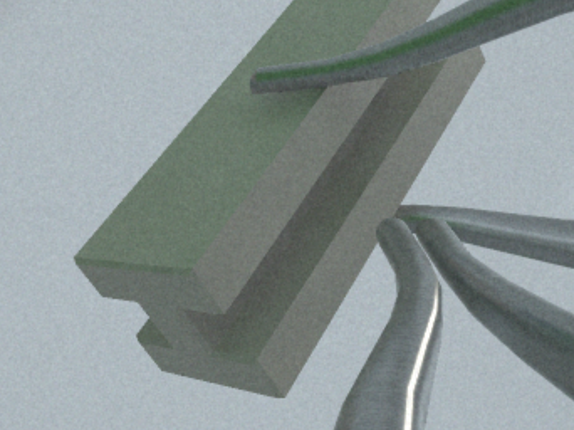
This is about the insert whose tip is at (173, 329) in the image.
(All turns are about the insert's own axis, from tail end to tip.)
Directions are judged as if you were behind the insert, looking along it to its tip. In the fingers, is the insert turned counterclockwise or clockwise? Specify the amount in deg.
clockwise, 16.7 degrees
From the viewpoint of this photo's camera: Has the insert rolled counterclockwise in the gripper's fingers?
yes
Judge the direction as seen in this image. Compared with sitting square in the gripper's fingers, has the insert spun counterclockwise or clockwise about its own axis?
counterclockwise
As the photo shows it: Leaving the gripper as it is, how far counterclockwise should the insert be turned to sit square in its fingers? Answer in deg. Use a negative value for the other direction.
-16.7
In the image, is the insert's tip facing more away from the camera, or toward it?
toward
